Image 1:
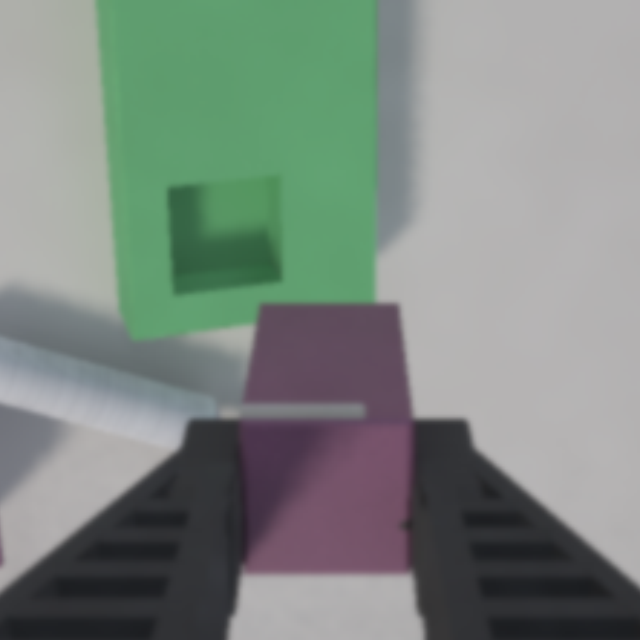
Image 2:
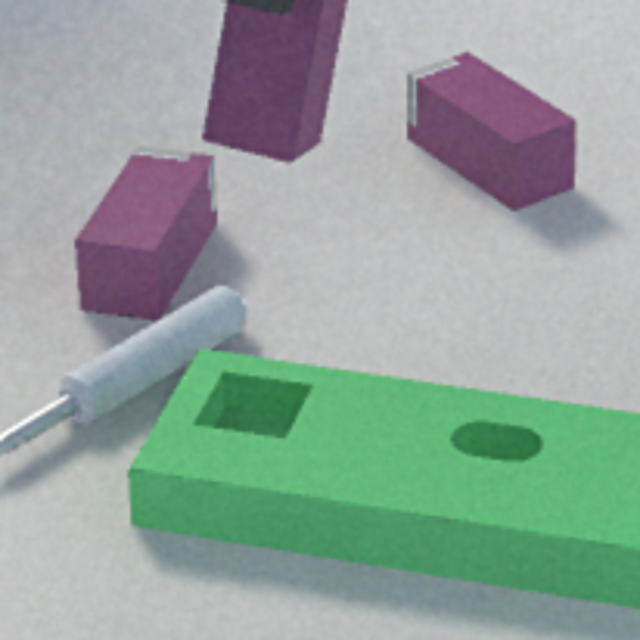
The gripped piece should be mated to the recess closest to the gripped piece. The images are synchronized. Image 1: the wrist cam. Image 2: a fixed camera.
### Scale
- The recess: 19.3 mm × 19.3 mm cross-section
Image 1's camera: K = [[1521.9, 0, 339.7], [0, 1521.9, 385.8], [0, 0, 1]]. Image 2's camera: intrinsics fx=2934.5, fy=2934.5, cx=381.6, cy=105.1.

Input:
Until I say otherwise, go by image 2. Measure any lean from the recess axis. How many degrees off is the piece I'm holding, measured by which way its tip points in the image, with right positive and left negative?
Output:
-12°
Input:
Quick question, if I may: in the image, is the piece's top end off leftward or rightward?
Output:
It is off 12° rightward.
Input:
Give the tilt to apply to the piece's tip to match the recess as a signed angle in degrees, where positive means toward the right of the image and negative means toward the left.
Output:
+12°
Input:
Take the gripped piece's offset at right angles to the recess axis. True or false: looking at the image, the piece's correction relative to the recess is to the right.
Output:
False
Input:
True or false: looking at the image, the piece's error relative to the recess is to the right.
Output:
True
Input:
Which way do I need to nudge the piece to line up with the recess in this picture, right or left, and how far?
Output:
Left, 3.5 mm
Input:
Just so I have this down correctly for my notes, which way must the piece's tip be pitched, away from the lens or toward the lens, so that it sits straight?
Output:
Away
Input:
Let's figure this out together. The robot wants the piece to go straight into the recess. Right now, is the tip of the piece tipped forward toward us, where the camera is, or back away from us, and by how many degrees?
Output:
Forward toward us, 15 degrees.
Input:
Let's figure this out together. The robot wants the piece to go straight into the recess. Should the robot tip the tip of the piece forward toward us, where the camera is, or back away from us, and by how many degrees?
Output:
Back away from us, 15 degrees.
